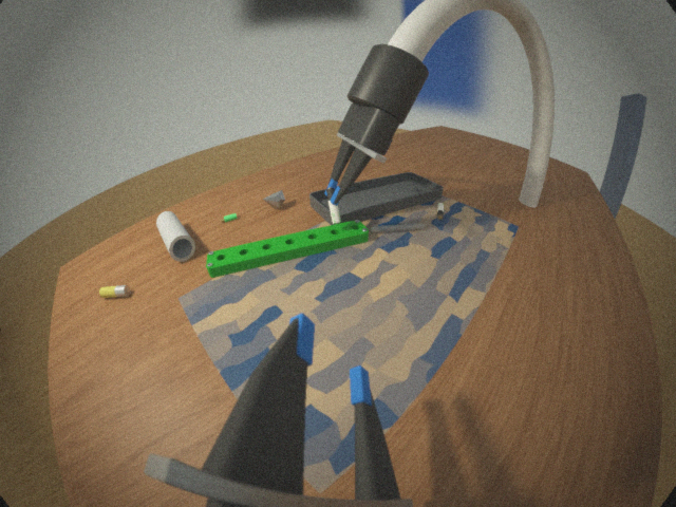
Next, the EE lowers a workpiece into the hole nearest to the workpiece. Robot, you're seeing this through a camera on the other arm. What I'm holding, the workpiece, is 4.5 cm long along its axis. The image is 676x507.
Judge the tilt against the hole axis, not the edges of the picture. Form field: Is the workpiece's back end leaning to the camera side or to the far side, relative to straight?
The back end leans 32° to the far side.
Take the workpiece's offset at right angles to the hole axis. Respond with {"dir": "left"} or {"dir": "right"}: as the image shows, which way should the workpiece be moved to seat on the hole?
{"dir": "left"}
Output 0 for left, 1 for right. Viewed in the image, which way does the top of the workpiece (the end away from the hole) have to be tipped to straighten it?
1
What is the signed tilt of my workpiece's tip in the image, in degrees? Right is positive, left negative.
9°
